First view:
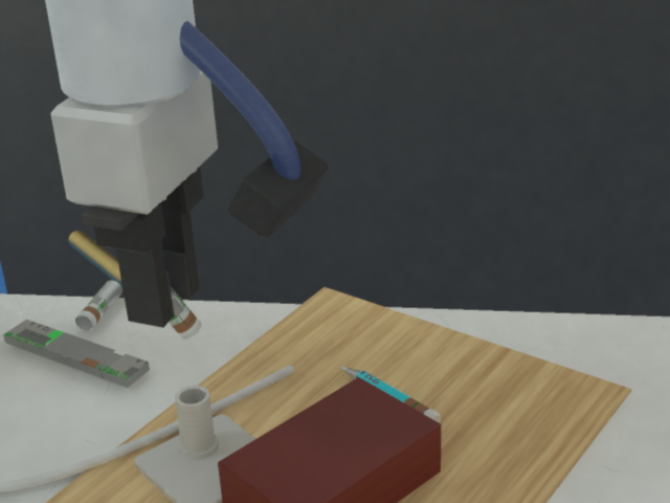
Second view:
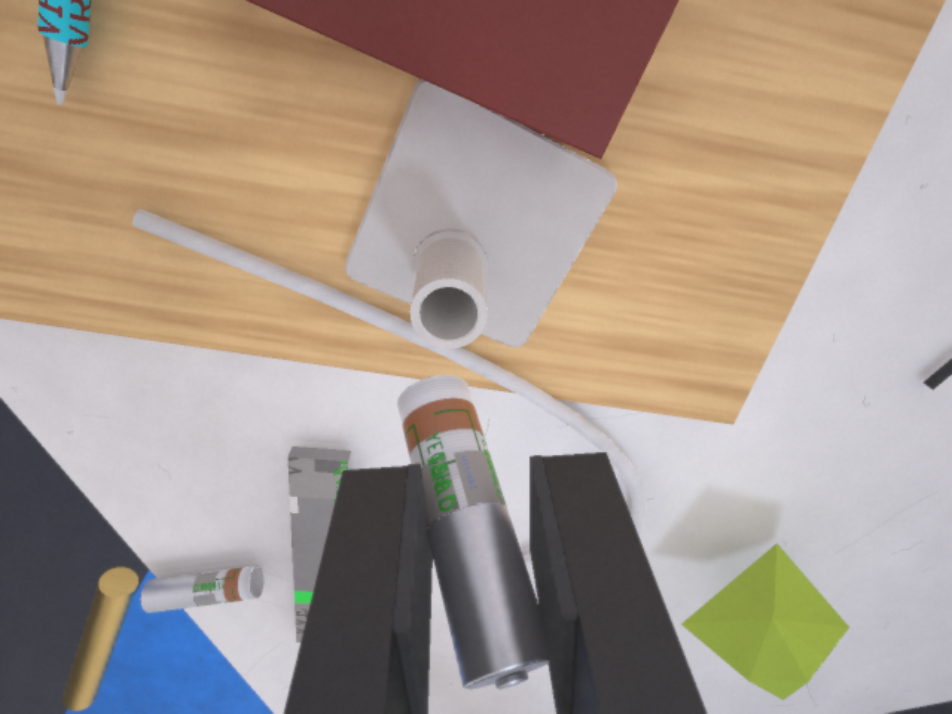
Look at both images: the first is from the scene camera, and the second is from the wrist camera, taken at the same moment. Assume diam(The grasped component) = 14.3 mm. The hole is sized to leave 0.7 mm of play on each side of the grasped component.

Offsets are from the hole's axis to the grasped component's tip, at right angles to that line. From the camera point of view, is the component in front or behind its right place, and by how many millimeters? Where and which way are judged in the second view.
In front, 3.6 mm

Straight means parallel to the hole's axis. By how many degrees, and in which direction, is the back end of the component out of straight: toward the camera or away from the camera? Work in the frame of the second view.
24.9°, away from the camera

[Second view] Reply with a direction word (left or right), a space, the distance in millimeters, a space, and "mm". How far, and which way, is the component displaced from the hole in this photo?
left 2.7 mm

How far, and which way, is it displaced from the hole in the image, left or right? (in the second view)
2.7 mm left

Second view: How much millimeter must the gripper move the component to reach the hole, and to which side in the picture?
2.7 mm to the right

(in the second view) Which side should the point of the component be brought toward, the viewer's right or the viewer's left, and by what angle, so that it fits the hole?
The viewer's right, 16.0°

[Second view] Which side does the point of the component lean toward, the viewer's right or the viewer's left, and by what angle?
The viewer's left, 16.0°
